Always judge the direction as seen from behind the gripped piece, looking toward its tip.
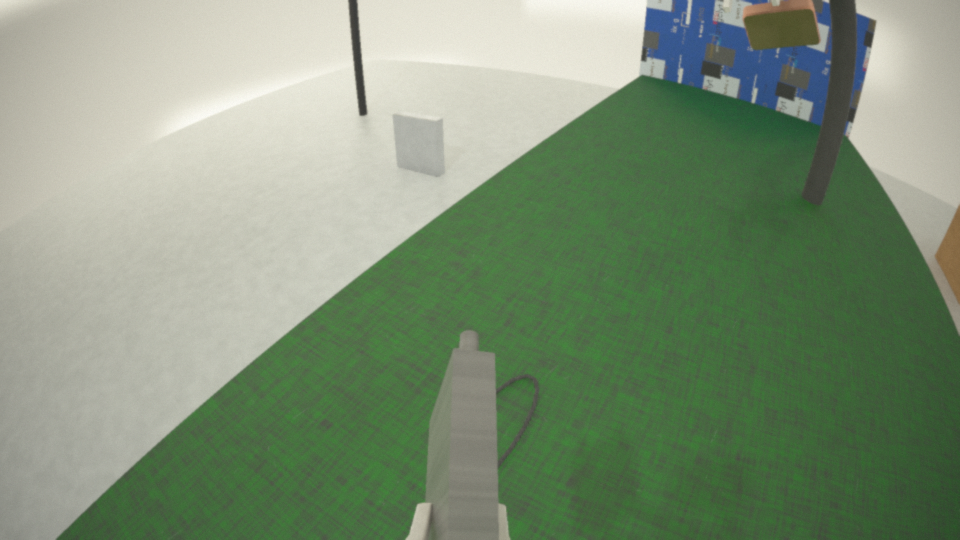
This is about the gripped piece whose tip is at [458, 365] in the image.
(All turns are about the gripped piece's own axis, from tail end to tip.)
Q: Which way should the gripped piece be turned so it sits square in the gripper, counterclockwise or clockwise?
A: Counterclockwise
